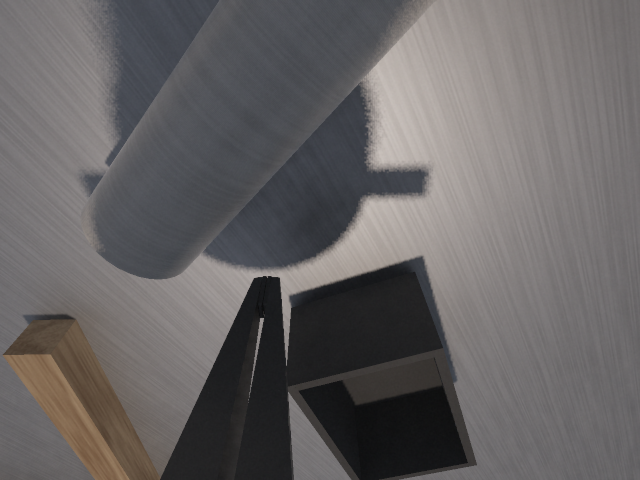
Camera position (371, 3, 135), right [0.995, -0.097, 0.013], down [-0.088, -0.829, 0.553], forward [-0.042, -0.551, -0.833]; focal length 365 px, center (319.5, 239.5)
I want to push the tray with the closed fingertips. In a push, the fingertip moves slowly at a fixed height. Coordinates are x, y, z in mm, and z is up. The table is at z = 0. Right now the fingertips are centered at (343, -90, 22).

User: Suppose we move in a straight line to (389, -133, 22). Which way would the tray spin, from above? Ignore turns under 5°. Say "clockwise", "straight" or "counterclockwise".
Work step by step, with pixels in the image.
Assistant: The push goes from (268, 282) to (384, 346).
In the image, it goes mostly right.
The center of mass is at (382, 378). Projected to the push's height, it's at (384, 386).
The push's line passes above the center of mass.
Pushing right, above the center of mass, turns it clockwise.
Answer: clockwise

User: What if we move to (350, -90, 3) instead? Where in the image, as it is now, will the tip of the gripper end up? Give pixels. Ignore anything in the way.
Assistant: (287, 253)

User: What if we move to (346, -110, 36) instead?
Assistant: (281, 342)

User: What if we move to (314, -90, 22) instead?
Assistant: (196, 288)
